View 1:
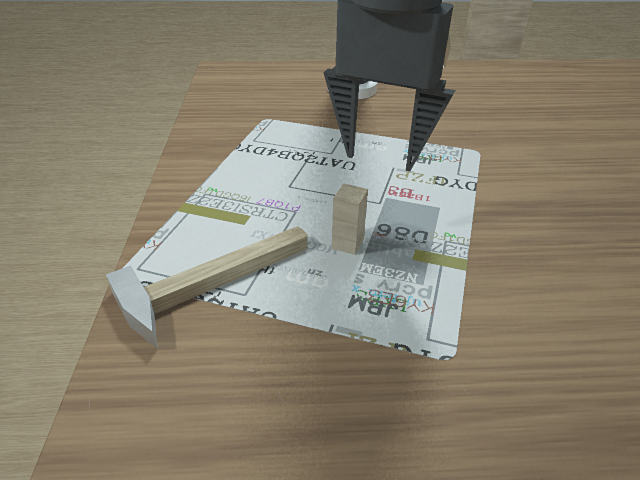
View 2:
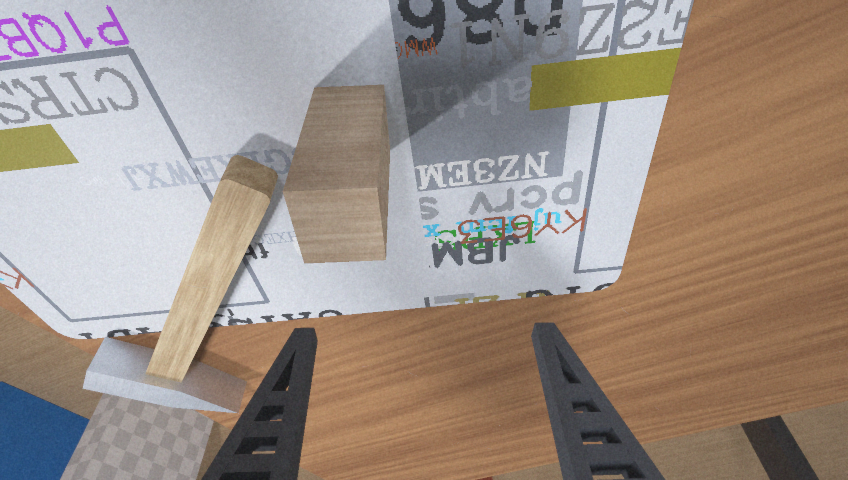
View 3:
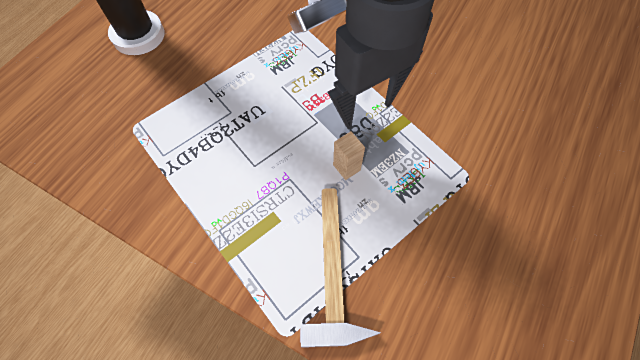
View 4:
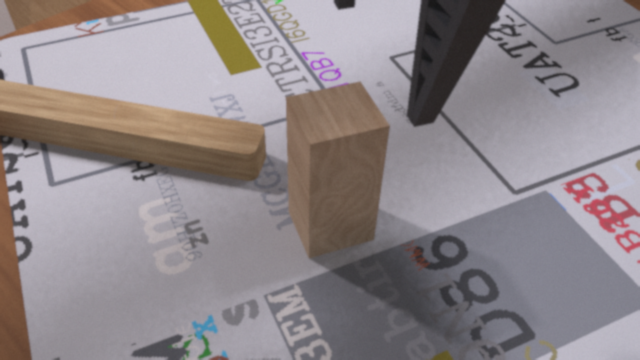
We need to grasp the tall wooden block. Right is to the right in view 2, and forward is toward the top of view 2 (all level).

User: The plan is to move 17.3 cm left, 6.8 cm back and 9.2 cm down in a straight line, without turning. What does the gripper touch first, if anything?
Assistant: Nothing
